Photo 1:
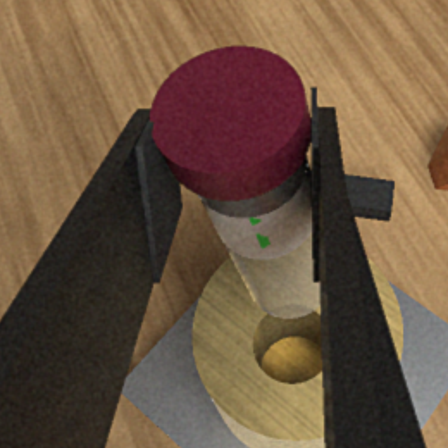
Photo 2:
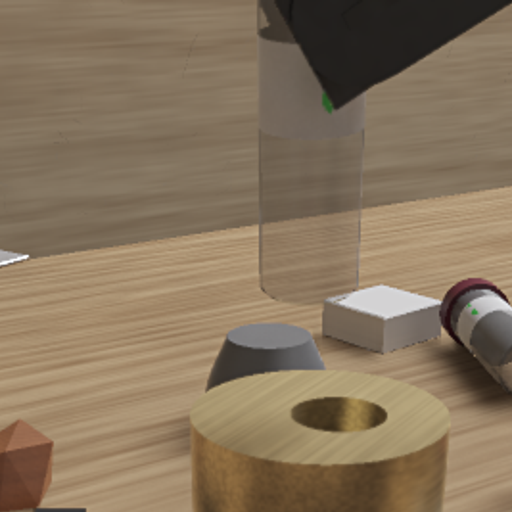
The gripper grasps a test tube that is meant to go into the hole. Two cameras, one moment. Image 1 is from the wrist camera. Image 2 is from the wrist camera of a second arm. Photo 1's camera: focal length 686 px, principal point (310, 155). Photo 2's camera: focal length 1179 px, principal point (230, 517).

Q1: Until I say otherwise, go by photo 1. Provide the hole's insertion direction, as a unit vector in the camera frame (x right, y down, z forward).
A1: [0.00, 0.52, 0.85]

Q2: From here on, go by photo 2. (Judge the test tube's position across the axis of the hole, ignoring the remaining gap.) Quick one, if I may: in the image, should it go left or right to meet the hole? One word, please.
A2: right

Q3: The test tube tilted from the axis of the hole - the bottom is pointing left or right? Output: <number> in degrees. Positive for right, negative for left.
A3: 0

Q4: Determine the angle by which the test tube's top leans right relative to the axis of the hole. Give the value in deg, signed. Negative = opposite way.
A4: 0

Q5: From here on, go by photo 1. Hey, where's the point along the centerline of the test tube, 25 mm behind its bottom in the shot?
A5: (272, 228)

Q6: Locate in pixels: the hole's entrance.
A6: (292, 342)

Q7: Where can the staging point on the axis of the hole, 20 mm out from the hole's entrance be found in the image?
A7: (290, 318)

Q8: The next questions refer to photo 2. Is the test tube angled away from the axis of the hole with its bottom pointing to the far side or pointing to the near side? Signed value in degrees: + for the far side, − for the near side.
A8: +7

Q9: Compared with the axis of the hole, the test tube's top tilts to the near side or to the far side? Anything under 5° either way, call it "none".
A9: near side

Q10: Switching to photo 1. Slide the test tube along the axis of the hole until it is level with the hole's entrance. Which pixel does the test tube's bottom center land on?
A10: (294, 316)

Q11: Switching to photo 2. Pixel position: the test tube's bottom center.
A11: (308, 288)

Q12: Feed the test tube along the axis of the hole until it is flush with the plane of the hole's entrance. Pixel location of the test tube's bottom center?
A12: (305, 414)

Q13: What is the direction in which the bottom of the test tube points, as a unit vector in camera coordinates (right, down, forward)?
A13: [0.02, 0.83, 0.55]

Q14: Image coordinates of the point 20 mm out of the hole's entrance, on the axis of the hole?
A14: (342, 321)

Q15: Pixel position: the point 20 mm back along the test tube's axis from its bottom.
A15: (310, 189)

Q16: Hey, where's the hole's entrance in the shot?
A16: (338, 413)

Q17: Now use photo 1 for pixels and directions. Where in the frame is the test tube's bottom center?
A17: (291, 278)

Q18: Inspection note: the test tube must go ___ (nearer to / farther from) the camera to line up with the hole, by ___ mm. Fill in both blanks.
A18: Nearer to, 6.9 mm

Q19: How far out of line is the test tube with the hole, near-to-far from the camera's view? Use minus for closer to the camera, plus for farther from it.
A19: +6.9 mm

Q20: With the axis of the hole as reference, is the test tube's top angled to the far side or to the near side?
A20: far side

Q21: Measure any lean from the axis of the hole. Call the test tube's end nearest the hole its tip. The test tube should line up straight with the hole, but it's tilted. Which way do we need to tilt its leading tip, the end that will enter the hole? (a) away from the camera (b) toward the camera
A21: a
